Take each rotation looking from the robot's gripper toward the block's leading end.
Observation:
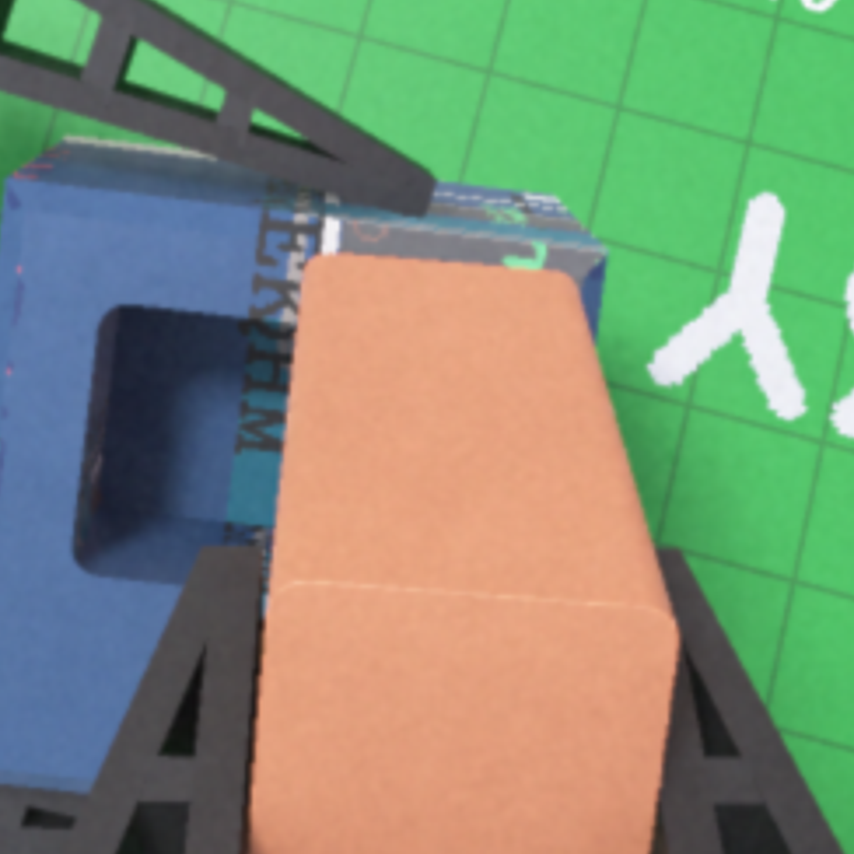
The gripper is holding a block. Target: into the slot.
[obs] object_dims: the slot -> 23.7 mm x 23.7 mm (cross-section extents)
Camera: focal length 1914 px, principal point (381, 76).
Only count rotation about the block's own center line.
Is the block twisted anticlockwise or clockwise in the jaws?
Clockwise
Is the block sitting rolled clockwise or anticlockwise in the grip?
Clockwise
